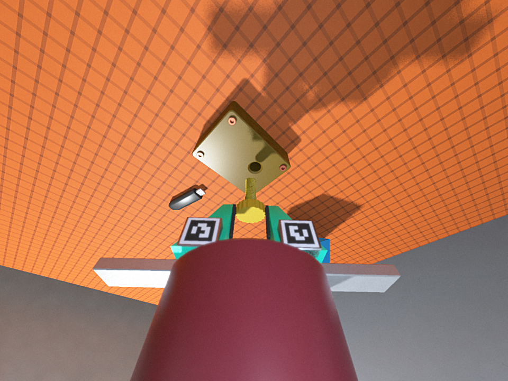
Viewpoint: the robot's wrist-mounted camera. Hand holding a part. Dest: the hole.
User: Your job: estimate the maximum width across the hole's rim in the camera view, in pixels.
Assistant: 12
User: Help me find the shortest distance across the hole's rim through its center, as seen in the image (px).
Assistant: 10
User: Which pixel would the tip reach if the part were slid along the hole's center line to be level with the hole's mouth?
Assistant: (250, 168)
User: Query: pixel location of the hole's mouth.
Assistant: (255, 167)
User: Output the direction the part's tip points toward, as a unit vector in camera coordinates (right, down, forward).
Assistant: [-0.01, -0.76, 0.65]
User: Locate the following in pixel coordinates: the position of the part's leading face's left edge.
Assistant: (245, 180)
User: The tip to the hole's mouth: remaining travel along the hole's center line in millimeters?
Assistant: 15.2 mm
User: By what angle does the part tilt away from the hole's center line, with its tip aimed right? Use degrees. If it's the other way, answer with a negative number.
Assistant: 0
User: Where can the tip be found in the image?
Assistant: (250, 180)
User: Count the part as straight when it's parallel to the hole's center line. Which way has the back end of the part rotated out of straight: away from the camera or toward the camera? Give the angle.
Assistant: Away from the camera, 8°
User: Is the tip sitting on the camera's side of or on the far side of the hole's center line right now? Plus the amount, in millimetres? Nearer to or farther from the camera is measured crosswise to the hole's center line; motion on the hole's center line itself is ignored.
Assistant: 1.0 mm to the far side
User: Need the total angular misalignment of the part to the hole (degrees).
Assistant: 8
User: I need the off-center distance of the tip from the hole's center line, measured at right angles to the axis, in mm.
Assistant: 3.6
